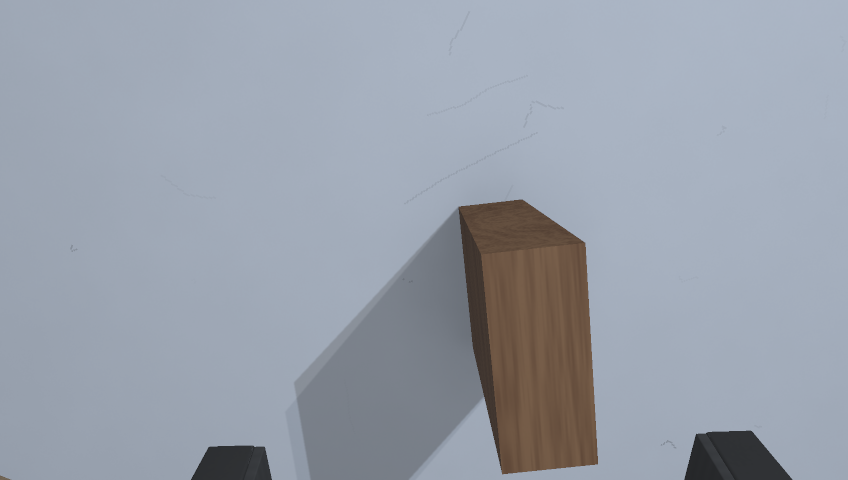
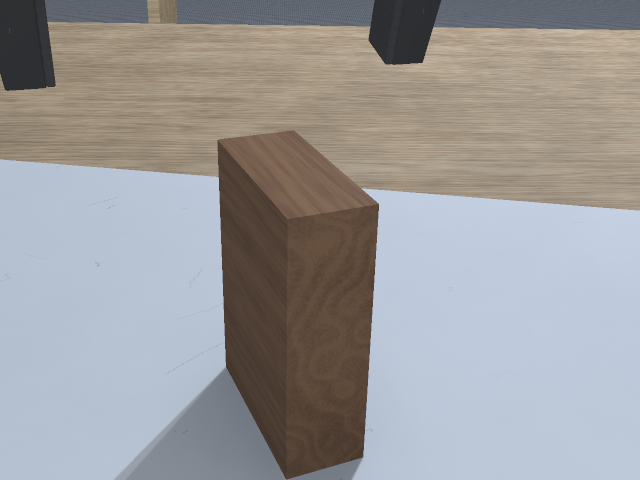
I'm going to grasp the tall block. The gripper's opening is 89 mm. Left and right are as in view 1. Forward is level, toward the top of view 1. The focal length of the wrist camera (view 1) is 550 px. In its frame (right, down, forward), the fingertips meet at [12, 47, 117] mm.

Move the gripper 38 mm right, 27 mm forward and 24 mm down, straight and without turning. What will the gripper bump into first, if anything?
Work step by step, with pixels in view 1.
Path of the gripper's tip: [479, 463] to [625, 306]
Height above the table: 129 mm to 105 mm
Nothing is in the way.
Answer: Nothing

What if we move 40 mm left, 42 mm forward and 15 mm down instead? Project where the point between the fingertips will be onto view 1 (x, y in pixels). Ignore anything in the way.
[297, 256]

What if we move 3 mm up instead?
[480, 471]
